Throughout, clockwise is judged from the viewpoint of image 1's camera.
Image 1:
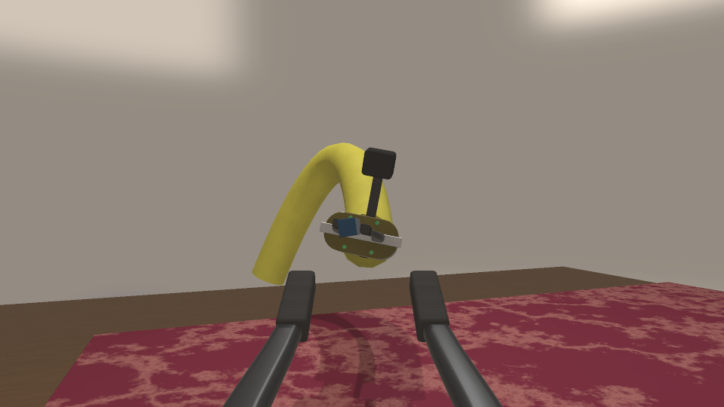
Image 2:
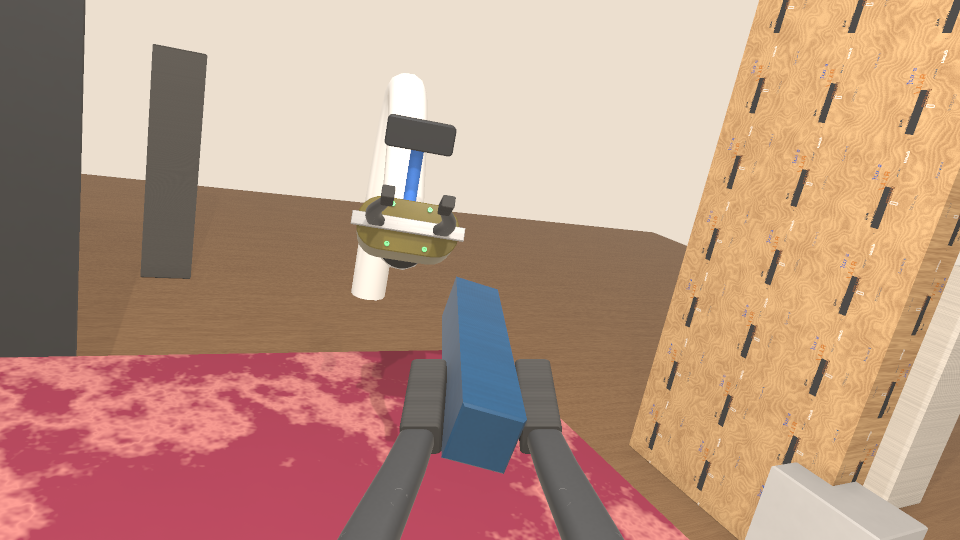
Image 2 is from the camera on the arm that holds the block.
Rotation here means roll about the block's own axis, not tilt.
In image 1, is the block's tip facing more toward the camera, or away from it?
Toward
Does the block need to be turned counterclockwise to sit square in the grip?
No
